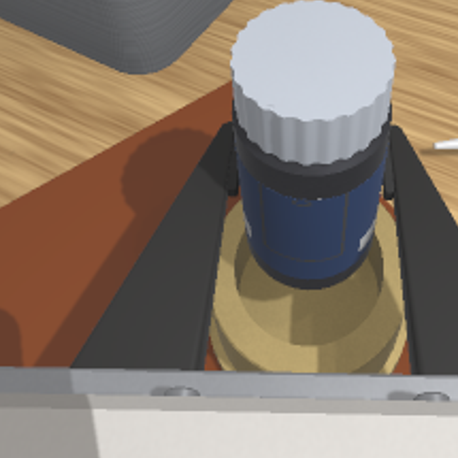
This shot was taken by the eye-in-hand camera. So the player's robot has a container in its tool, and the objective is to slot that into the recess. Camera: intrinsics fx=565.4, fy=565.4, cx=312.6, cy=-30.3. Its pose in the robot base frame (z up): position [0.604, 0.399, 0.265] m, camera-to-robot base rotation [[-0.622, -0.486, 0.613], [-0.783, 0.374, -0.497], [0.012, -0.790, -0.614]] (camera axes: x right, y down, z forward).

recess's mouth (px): [309, 261]
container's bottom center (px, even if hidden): [309, 226]
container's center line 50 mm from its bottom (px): [312, 92]
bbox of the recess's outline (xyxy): [234, 192, 383, 346]
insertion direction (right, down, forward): [-0.01, 0.79, 0.61]
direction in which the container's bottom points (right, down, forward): [-0.01, 0.79, 0.61]
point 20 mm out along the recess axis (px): [309, 220]
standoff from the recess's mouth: 9.5 mm
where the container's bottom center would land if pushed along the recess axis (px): [309, 245]
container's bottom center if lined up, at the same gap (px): [309, 242]
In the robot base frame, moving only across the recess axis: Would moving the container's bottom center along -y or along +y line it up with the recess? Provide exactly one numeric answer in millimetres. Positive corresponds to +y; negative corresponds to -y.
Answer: +2.5
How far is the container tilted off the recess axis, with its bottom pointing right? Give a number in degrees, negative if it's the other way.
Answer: 0
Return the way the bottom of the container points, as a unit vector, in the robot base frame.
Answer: [0.00, 0.00, -1.00]
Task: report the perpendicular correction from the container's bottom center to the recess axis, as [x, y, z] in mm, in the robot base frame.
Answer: [-3.1, 2.5, 0.0]
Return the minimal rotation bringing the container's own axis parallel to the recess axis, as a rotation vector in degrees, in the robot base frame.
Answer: [0, 0, 0]
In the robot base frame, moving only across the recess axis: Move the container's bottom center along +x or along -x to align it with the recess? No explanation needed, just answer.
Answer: -x
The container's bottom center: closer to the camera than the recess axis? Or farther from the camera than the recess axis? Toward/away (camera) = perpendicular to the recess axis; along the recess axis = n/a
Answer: farther
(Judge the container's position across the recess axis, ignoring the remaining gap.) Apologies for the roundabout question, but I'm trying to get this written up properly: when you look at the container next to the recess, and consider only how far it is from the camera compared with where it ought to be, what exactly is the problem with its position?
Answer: It's too far from the camera
